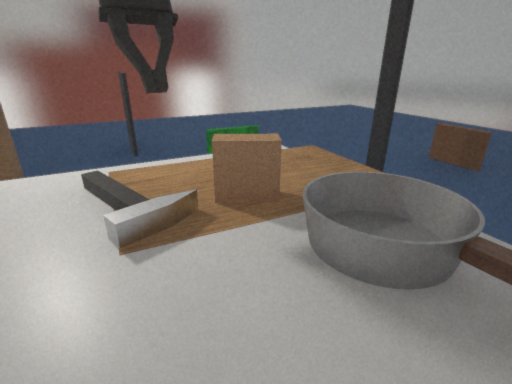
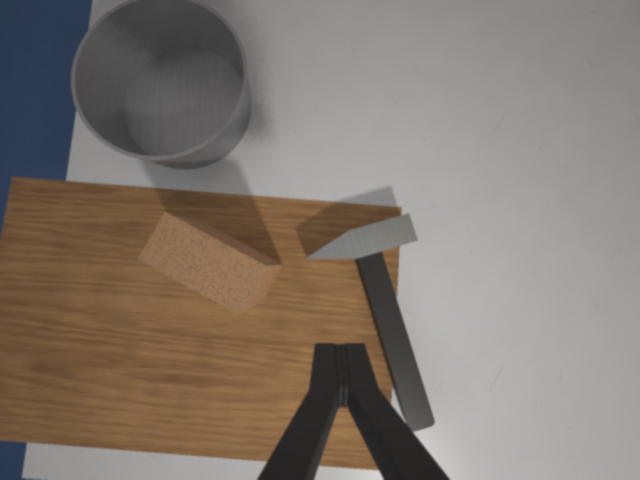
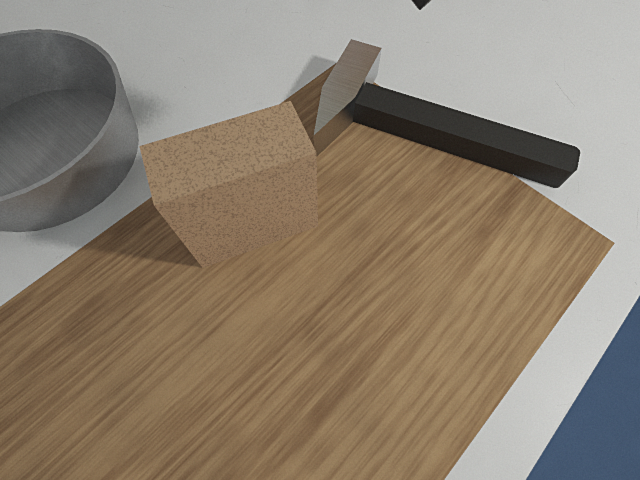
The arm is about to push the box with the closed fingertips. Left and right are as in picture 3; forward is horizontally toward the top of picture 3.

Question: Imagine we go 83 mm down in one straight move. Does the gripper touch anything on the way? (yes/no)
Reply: no
